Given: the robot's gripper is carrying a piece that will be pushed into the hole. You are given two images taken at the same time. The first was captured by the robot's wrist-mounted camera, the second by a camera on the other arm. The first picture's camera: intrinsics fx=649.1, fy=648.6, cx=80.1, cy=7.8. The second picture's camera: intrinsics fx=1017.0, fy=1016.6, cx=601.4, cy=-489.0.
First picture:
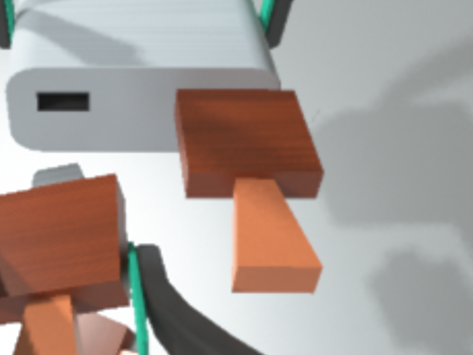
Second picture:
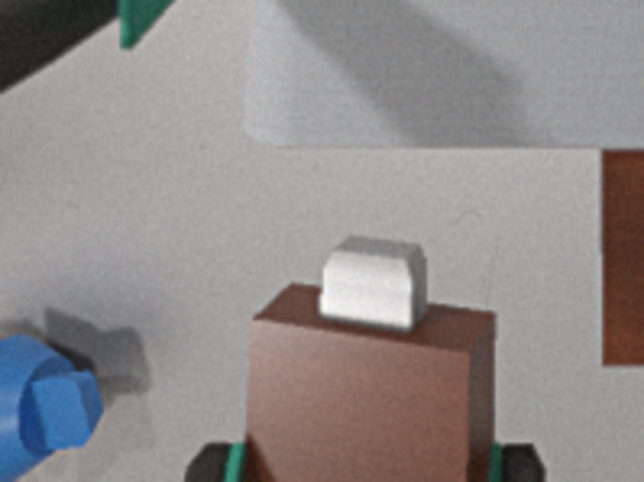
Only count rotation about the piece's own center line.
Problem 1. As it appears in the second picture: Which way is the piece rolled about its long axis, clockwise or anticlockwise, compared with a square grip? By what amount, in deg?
15° clockwise
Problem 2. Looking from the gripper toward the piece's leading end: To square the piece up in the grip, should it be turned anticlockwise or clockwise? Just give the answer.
Clockwise
